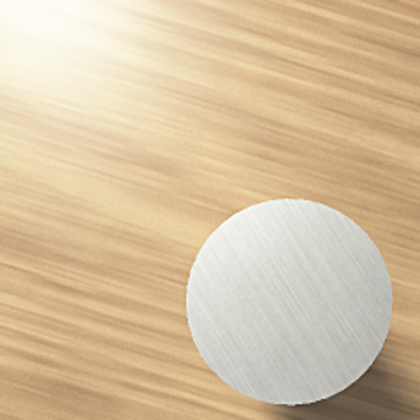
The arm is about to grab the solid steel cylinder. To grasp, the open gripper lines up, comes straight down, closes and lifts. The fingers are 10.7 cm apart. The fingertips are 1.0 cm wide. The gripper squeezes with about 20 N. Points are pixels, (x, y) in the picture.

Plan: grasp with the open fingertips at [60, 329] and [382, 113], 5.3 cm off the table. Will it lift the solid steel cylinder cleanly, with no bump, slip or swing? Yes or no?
No
